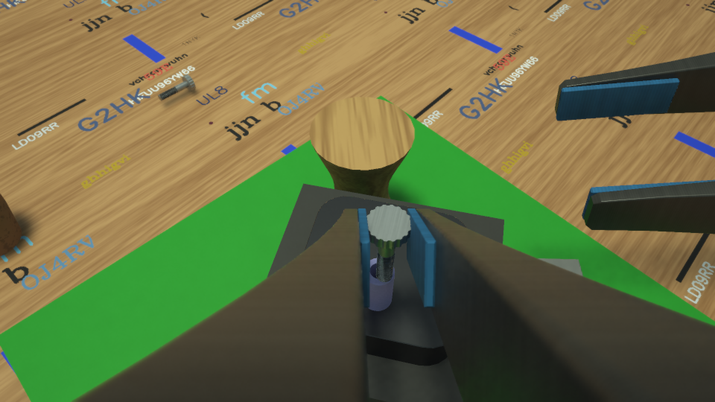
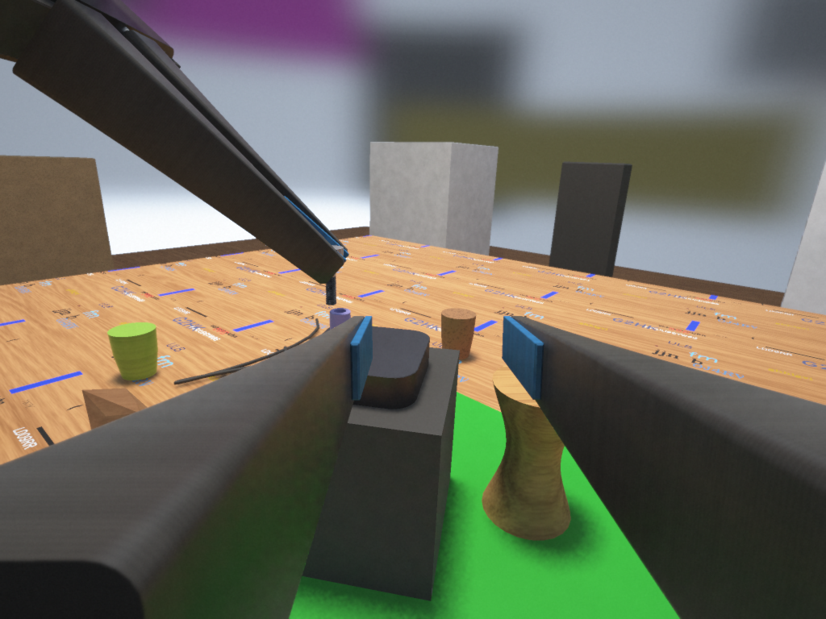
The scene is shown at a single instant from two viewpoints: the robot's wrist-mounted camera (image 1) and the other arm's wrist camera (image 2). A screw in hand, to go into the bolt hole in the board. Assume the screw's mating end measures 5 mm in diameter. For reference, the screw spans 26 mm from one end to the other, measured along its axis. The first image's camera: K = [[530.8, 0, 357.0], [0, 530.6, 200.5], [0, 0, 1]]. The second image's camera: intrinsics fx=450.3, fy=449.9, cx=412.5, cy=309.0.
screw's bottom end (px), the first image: (384, 275)
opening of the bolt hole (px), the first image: (379, 270)
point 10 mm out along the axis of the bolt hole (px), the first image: (380, 252)
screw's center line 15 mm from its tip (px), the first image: (386, 247)
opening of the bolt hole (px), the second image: (340, 310)
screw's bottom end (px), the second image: (331, 304)
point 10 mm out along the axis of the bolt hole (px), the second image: (339, 290)
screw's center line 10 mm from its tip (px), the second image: (330, 283)
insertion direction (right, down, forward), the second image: [-0.04, 0.95, 0.31]
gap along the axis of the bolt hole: 4 mm
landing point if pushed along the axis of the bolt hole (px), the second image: (331, 311)
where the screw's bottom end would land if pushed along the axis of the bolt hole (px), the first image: (383, 281)
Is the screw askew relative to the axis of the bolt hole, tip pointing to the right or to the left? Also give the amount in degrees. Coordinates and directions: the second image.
0°
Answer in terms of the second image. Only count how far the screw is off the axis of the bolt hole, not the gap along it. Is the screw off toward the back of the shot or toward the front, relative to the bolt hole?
Toward the front
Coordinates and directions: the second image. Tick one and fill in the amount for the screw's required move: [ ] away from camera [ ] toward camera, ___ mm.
Away from camera, 1 mm
